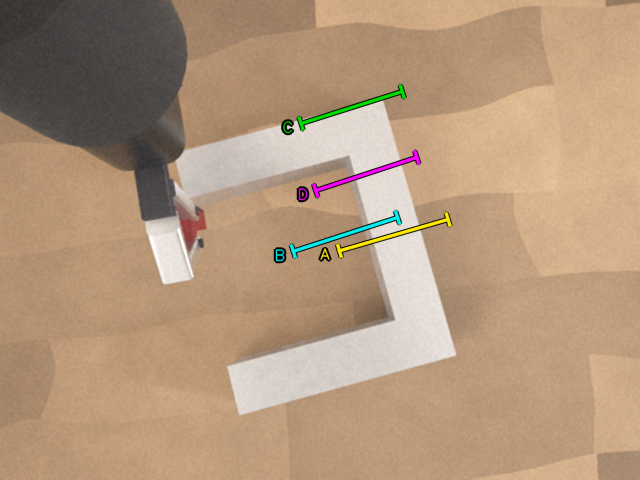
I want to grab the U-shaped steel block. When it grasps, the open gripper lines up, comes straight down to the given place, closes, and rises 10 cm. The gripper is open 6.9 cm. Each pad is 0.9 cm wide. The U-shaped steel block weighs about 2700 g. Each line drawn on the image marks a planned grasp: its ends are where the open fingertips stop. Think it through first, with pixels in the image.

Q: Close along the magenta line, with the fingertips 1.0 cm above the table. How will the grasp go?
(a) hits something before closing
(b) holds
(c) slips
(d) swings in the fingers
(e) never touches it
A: Open fingertips: [315, 190] and [416, 157]
Way in: clear.
The fingers overlap it by 2.3 cm from their tips.
Width at the pads: 2.8 cm
Once gripped, the pads press on it head-on.
Weight: about 2700 g
Center of mass: [335, 248], 5.5 cm horizontally from the middle of where it's gripped
That's more twist than the pads can resist.
Answer: d
